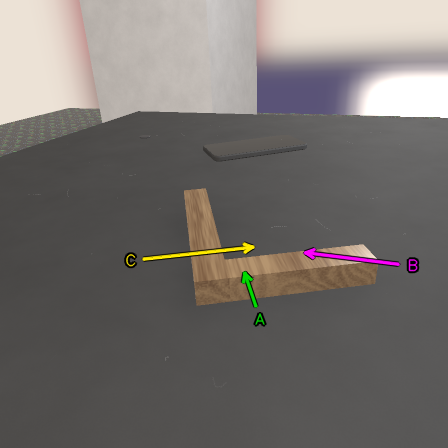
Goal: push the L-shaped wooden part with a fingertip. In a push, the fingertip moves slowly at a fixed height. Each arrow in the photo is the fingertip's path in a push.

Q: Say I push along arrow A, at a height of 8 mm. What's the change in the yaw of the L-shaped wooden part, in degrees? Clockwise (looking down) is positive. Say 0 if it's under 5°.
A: 0

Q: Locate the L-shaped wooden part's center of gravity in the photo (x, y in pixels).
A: [235, 246]
